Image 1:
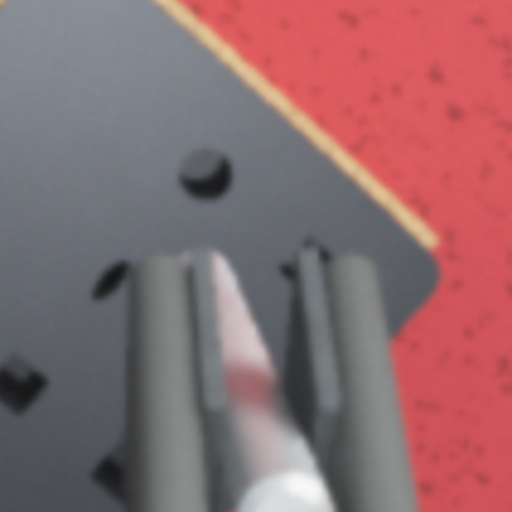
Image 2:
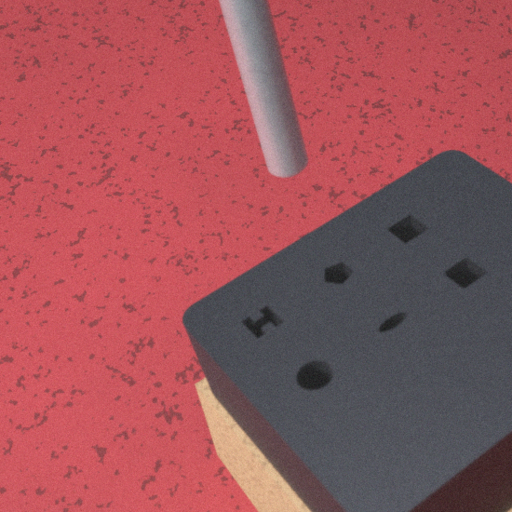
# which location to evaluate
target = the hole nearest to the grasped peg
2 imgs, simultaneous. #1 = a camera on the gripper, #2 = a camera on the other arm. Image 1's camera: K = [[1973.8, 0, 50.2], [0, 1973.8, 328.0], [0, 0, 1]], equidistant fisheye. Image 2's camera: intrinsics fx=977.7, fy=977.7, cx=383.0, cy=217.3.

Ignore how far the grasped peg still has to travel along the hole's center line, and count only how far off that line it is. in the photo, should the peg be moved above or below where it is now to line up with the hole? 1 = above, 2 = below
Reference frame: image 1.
1

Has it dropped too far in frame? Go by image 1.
Yes

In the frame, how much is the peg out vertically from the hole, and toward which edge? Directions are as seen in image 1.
3.6 mm, toward the bottom edge

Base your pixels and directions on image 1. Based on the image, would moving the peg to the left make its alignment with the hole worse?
Yes

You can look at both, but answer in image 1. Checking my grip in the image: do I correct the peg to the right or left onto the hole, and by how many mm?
Right, 3.7 mm
